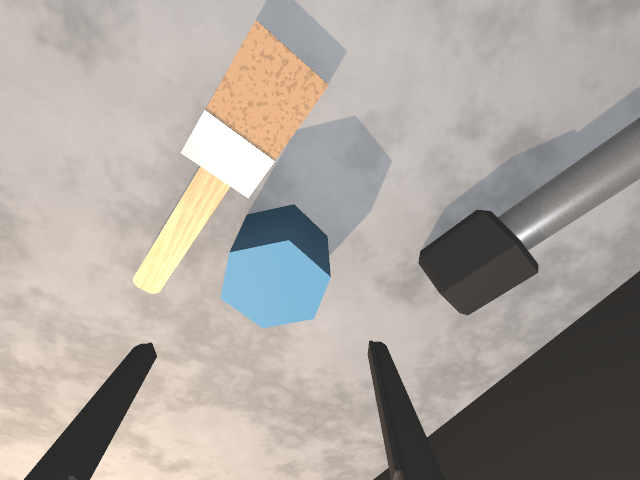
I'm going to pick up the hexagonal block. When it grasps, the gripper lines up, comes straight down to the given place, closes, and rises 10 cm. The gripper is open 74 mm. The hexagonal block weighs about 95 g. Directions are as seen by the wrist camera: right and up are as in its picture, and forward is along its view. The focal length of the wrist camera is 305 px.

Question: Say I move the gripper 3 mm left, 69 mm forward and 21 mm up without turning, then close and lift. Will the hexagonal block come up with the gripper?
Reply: Yes.
